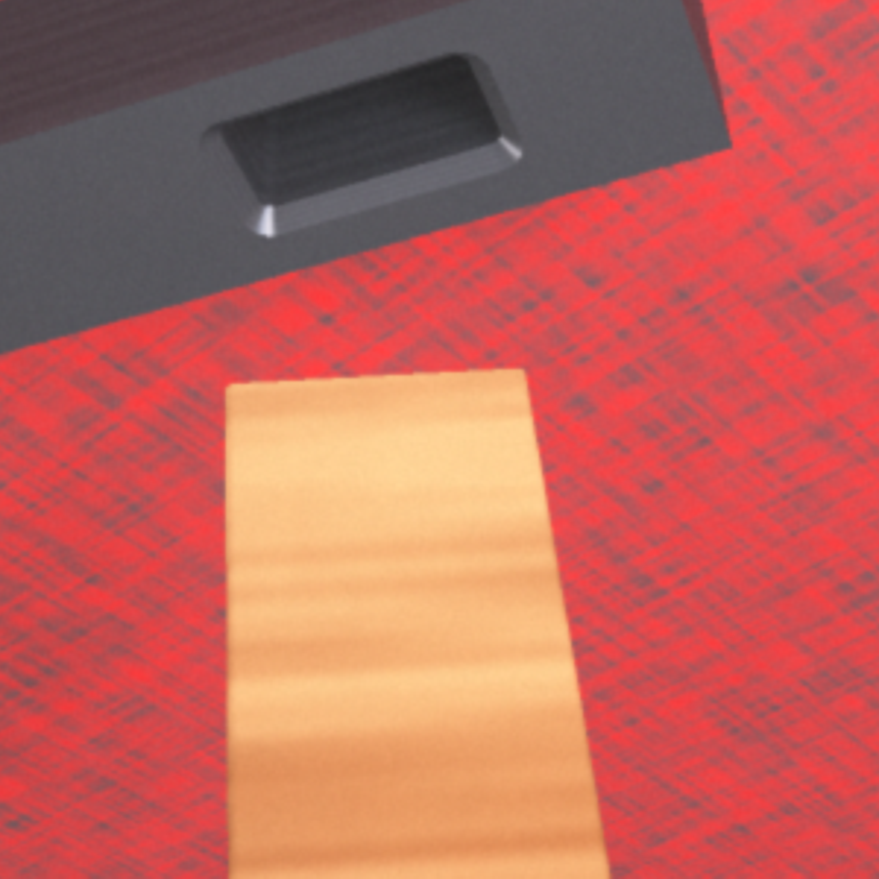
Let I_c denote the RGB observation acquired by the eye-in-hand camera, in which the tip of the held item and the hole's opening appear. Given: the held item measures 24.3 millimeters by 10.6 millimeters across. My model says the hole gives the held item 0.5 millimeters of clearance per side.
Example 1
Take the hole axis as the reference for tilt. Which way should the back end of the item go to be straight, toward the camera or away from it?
Away from the camera, by 2°.
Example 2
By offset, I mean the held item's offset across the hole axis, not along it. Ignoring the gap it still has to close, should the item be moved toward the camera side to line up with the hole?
No
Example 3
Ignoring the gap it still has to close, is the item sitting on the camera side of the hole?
Yes
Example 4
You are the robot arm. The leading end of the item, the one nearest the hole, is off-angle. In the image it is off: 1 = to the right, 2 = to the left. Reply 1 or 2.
2
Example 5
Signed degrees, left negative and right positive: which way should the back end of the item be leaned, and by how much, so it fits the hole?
-3°
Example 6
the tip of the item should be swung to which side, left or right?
right
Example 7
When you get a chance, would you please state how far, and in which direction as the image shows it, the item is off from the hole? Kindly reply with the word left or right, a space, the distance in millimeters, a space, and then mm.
right 1 mm
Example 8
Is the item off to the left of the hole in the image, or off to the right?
It's off to the right.
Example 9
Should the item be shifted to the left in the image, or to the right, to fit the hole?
It should be shifted to the left.
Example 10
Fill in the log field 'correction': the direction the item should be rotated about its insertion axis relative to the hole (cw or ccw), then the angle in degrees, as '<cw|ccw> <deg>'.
ccw 21
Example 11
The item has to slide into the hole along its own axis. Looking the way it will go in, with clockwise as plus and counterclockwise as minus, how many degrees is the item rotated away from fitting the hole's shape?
+21°
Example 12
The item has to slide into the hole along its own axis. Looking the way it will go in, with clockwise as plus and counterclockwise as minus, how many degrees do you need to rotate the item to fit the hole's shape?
-21°
